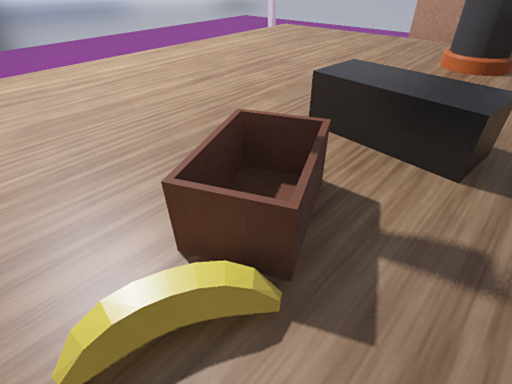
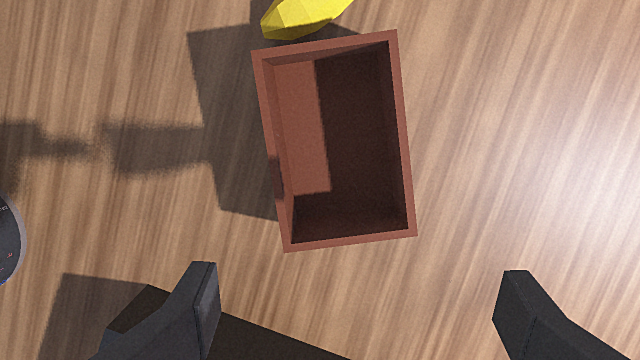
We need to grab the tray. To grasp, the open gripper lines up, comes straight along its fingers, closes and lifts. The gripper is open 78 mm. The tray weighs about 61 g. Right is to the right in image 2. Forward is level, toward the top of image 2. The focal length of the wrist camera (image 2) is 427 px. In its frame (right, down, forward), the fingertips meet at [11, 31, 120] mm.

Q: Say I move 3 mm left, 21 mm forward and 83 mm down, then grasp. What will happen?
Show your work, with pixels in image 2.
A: Open fingertips: [255, 165] and [423, 170]
Their height above the table: 40 mm
Way in: clear.
The fingers overlap it by 8 mm from their tips.
Width at the pads: 66 mm
Once gripped, the pads press on it about 10° from head-on.
Weight: about 61 g
Center of mass: [336, 140]
The pads can hold that.
Answer: It's held firmly, and lifts cleanly.

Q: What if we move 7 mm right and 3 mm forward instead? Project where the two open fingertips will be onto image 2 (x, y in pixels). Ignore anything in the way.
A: [243, 276] and [523, 284]

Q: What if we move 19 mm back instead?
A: [222, 347] and [492, 356]
